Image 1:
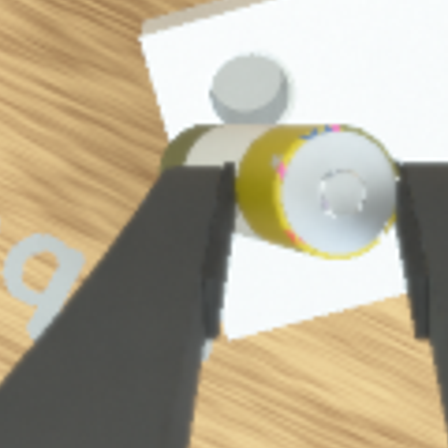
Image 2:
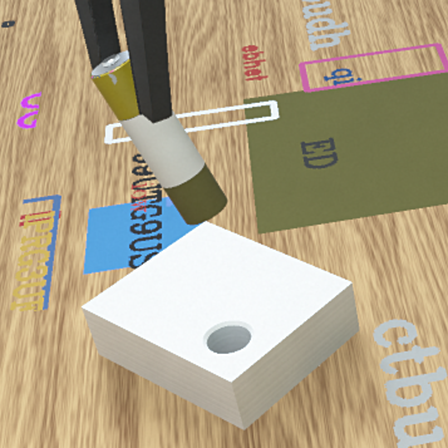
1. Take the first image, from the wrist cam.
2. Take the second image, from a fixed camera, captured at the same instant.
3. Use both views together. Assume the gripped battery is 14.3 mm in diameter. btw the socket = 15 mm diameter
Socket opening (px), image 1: [249, 94]
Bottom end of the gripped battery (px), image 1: [206, 173]
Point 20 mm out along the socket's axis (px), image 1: [255, 118]
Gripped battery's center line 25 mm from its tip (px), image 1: [262, 181]
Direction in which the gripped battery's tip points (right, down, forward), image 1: [-0.25, 0.03, 0.97]
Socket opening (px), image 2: [228, 337]
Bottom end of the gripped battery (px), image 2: [207, 211]
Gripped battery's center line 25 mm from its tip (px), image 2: [161, 140]
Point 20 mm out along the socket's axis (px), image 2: [215, 290]
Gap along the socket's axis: 54.6 mm
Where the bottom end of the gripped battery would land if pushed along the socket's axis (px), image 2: [242, 349]
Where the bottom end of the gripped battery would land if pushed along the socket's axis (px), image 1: [202, 96]
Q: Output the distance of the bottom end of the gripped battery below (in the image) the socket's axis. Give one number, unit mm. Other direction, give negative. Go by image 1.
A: +0.4
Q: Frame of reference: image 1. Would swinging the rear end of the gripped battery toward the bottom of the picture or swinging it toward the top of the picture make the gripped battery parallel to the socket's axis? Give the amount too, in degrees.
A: 12 degrees down
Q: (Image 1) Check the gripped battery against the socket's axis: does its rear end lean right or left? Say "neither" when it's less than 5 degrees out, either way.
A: Right
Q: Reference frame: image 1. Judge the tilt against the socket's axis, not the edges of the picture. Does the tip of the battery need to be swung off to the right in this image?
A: Yes.
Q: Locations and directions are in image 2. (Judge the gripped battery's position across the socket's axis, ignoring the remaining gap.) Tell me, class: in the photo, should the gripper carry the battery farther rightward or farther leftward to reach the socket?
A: It should carry it farther leftward.
